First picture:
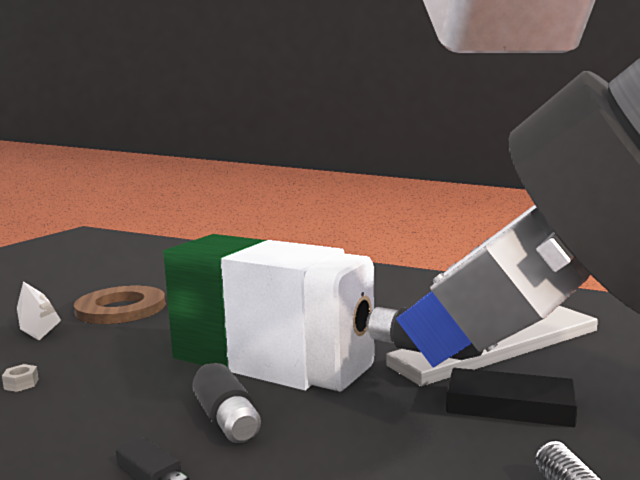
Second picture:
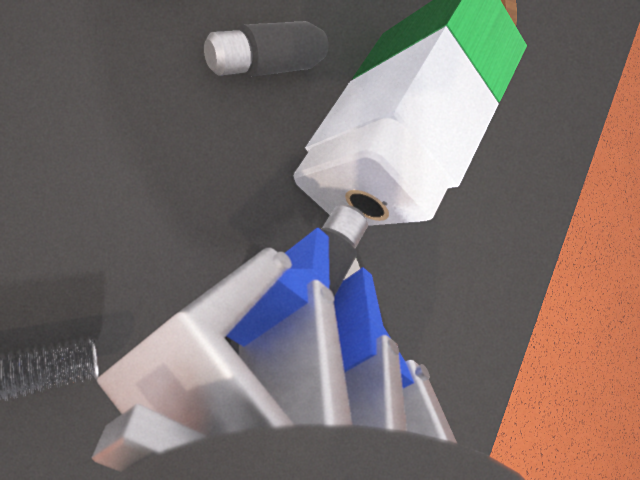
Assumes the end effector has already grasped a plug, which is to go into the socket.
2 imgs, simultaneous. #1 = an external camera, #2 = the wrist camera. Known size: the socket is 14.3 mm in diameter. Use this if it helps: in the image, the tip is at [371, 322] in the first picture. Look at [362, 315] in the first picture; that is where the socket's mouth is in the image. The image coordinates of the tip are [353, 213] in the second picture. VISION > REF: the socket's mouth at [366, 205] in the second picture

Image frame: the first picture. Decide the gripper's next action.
Move the plug 2.1 mm up in the image and 2.1 mm away from the camera. Then guide it straight in.
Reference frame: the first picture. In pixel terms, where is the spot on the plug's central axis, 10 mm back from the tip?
[392, 326]
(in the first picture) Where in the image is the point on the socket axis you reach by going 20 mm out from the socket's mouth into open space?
[405, 323]
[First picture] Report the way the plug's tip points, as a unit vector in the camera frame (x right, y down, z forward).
[-0.86, -0.10, 0.50]
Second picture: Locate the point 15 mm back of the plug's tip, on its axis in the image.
[333, 246]
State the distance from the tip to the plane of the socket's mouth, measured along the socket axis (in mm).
5.6 mm
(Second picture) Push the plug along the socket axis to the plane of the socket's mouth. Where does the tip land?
[360, 201]
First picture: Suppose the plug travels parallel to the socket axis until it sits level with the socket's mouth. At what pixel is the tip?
[359, 320]
